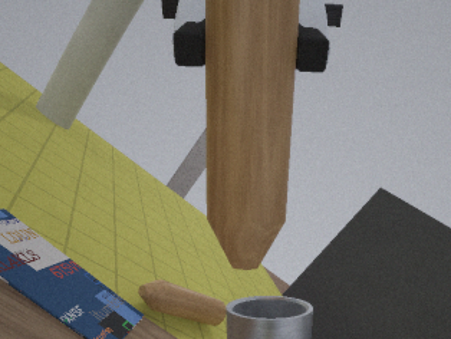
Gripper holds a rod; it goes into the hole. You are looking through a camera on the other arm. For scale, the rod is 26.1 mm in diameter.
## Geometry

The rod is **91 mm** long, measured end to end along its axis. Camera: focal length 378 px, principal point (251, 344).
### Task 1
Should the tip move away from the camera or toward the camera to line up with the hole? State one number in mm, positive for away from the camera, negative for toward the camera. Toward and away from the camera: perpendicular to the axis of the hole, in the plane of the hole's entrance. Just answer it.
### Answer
0.3

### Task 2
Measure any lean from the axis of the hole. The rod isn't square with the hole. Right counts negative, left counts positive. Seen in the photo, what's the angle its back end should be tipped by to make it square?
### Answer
2°

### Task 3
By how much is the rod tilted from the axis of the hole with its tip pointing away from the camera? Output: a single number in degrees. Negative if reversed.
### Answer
-1
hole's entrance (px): (269, 306)
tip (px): (244, 267)
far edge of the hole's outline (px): (268, 297)
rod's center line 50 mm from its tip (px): (249, 98)
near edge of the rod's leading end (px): (244, 269)
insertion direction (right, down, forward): [0.00, 0.93, 0.37]
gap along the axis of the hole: 14.0 mm
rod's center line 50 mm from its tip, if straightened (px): (243, 98)
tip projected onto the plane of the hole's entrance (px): (245, 306)
